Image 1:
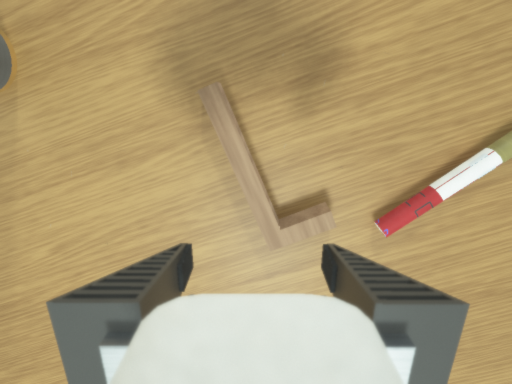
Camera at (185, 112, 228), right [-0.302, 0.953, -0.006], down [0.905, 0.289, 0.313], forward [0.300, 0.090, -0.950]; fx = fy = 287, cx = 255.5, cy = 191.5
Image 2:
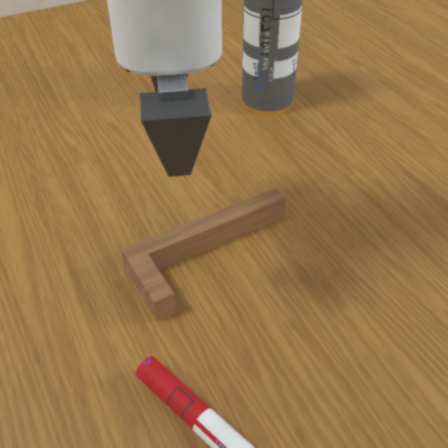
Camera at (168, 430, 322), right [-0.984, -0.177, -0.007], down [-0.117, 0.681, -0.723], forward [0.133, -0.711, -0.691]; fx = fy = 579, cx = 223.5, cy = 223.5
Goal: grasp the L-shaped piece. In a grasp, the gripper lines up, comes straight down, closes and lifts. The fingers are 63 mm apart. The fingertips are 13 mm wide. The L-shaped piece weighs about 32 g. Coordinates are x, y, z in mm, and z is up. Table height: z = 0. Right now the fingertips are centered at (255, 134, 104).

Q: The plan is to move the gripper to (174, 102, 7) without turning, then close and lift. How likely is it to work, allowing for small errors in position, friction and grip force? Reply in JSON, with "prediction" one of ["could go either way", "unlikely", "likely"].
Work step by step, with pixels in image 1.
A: Open fingertips: (205, 77) and (293, 77)
Their height above the table: 7 mm
Way in: a finger hits the L-shaped piece at (201, 88).
Answer: {"prediction": "unlikely"}
